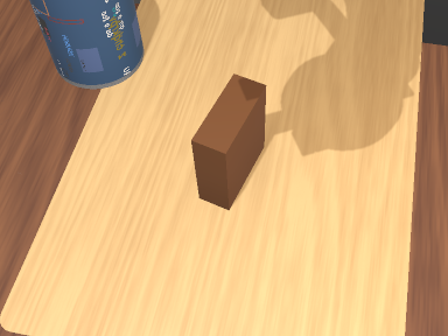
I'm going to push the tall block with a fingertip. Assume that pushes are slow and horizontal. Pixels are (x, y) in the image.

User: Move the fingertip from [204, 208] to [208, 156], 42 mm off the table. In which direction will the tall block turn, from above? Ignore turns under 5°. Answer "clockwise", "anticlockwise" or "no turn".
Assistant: clockwise
